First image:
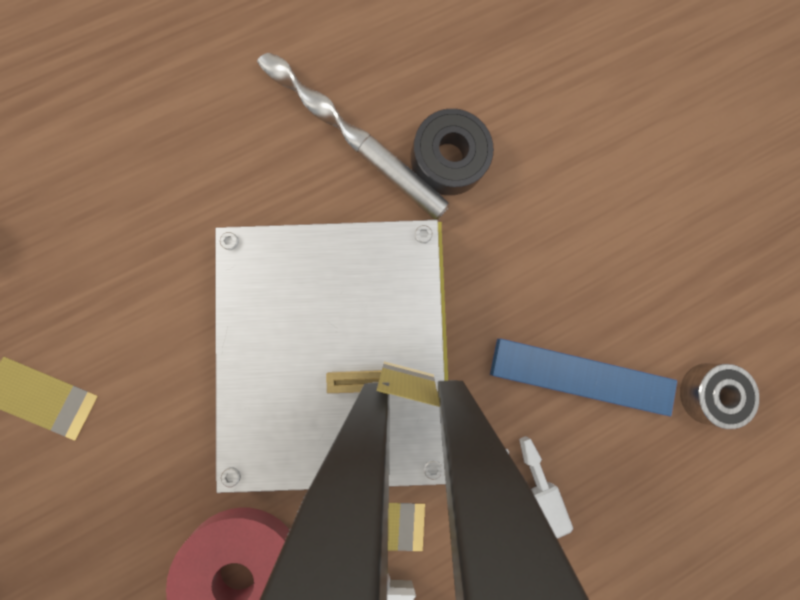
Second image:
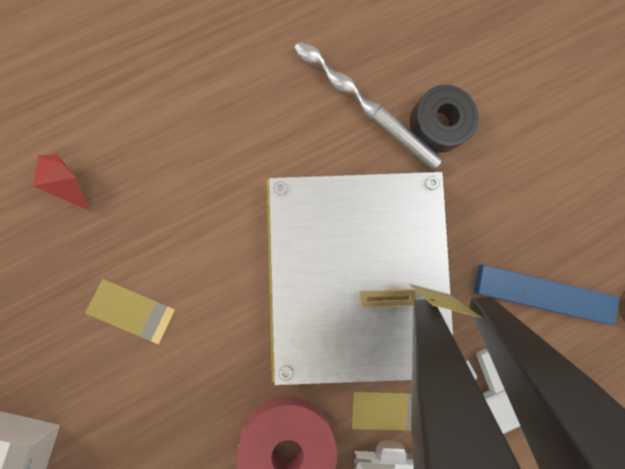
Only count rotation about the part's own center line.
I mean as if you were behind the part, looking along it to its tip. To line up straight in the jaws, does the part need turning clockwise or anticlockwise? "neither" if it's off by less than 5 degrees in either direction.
anticlockwise
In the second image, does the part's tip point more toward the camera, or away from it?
away
